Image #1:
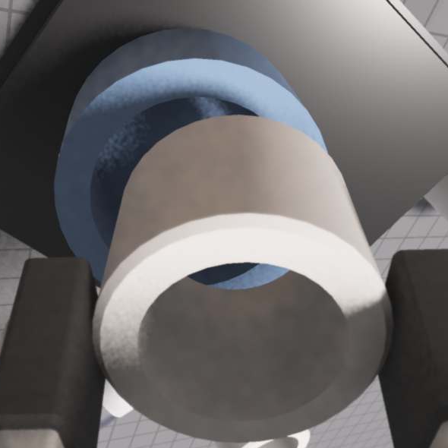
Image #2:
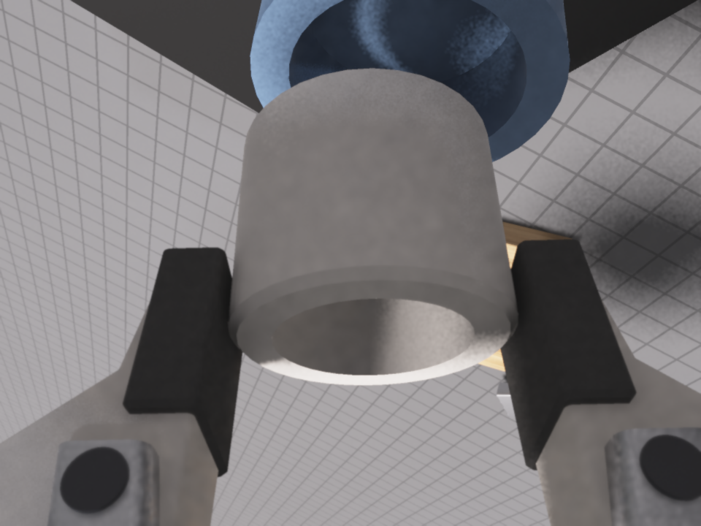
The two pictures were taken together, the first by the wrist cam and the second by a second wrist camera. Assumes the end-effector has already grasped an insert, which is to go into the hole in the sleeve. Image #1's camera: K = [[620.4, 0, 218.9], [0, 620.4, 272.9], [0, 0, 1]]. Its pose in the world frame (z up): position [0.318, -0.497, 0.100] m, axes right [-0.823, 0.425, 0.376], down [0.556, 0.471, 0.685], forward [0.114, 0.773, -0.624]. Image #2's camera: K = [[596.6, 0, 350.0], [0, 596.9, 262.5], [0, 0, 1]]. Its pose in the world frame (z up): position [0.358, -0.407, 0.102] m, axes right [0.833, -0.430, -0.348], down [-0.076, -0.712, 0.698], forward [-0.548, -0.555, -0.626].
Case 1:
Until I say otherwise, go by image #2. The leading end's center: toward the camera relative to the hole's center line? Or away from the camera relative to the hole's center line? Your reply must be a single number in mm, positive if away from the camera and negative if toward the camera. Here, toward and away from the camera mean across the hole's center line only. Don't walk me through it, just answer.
1.5
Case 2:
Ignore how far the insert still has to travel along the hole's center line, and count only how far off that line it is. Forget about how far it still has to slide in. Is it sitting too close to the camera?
No
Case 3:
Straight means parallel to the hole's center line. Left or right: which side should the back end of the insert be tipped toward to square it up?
Left
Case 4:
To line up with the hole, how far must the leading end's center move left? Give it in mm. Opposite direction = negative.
-4.1
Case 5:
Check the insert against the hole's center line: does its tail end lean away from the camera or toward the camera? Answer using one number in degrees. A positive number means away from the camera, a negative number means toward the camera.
-2
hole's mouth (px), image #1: (195, 200)
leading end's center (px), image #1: (235, 225)
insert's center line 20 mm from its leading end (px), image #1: (241, 328)
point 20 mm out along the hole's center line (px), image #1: (210, 277)
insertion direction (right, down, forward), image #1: [-0.11, -0.54, 0.83]
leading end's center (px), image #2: (365, 161)
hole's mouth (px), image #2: (405, 88)
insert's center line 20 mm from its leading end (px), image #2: (371, 314)
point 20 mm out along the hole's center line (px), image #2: (397, 224)
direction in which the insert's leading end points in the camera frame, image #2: [-0.02, -0.87, 0.49]
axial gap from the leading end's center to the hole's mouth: 10.6 mm
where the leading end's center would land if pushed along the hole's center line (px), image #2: (371, 94)
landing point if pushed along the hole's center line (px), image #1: (225, 189)
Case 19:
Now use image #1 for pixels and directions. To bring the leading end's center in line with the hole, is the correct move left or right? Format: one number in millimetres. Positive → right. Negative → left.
-4.3
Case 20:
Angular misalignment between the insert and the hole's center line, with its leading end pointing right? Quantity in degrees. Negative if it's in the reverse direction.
6
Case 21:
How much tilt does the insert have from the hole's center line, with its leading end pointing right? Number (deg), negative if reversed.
6
